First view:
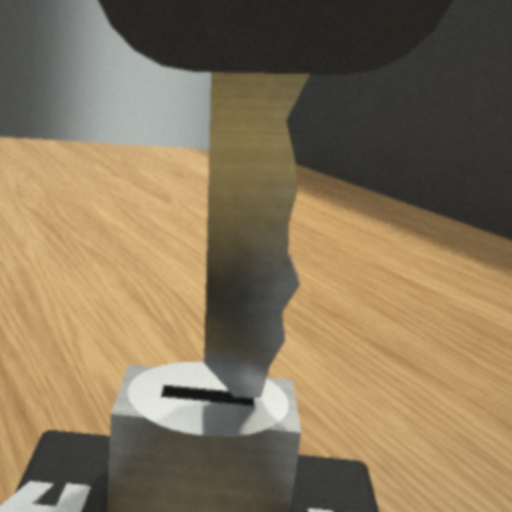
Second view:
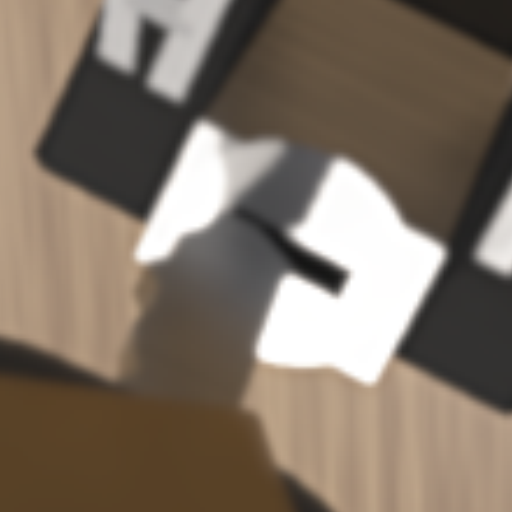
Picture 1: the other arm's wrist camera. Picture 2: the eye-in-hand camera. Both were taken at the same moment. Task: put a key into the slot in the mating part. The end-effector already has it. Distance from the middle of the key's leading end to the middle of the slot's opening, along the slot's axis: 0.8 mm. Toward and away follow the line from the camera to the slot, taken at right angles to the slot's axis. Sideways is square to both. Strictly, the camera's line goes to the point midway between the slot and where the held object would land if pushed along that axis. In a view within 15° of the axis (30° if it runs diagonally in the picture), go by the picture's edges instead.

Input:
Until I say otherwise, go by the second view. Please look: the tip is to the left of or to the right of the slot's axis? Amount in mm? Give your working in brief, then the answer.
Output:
Tip at (230, 232), slot at (286, 253)
Gap along the axis ≈ 0.8 mm
Pushed straight in, it lands at (234, 225)
Its miss has a component of 59.0 px left
Scale that way ≈ 18.48 px/mm
Offset = 59.0 / 18.48 = 3.2 mm
So: 3.2 mm left
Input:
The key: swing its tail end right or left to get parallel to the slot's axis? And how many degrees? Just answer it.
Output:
3 degrees left
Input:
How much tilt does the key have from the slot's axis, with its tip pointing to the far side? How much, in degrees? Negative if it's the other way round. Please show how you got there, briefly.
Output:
If it were straight, the key would be seen about 30° from end-on
It's seen about 23° from end-on
Its tail end leans 30 - 23 = 7° to the near side, so its tip points to the far side
So: 7
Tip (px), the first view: (247, 390)
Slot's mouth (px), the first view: (208, 395)
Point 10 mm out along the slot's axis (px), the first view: (218, 280)
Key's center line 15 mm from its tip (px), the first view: (258, 215)
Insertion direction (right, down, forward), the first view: [-0.07, 0.93, 0.35]
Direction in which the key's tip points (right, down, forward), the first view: [-0.01, 0.89, 0.46]
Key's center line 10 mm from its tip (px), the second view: (199, 303)
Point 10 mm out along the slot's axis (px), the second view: (240, 340)
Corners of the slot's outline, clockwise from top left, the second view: (232, 202), (359, 269), (340, 304), (214, 237)
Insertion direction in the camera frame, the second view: [0.31, -0.33, 0.89]
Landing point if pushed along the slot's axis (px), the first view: (246, 399)
